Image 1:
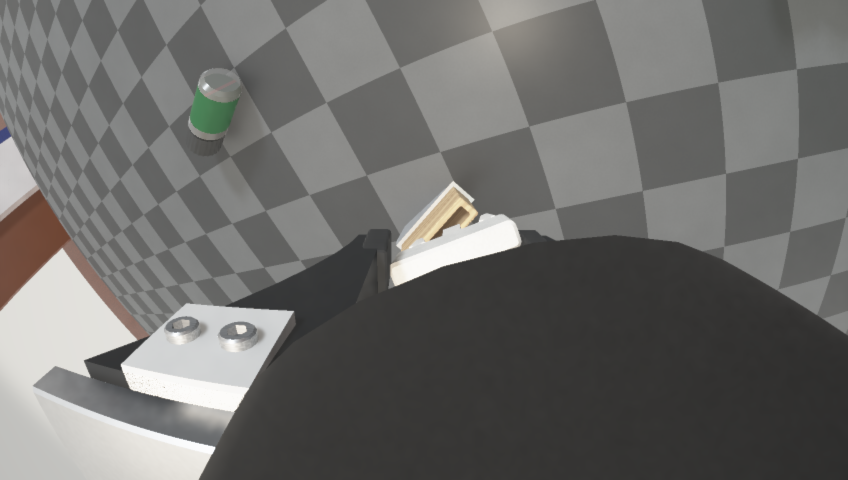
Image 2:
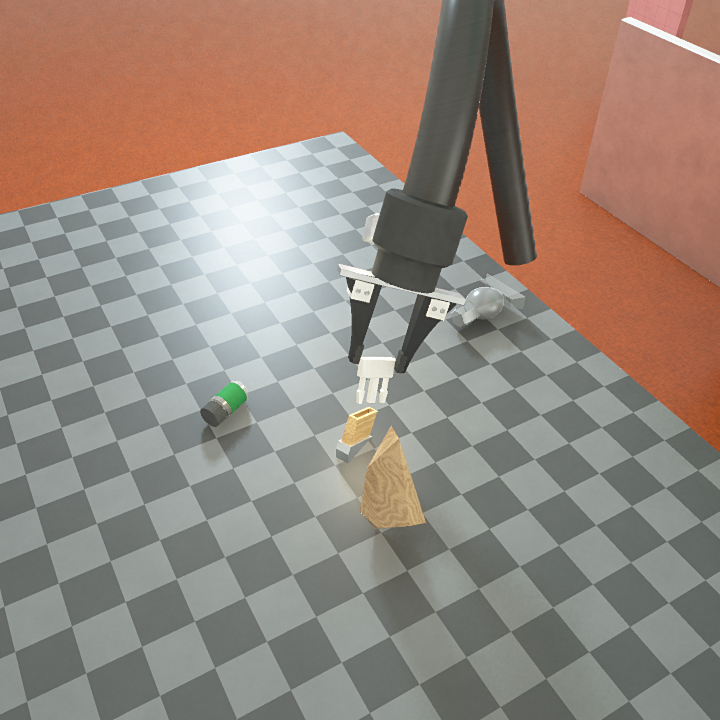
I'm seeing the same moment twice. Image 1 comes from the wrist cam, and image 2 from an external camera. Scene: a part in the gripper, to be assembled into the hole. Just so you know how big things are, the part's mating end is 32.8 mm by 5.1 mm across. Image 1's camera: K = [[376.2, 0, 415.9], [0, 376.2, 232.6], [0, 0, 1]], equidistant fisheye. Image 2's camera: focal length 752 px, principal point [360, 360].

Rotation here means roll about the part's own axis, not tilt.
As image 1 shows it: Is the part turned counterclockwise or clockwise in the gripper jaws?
Counterclockwise
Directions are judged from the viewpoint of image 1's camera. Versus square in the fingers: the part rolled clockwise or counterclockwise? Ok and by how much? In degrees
Counterclockwise, 22°
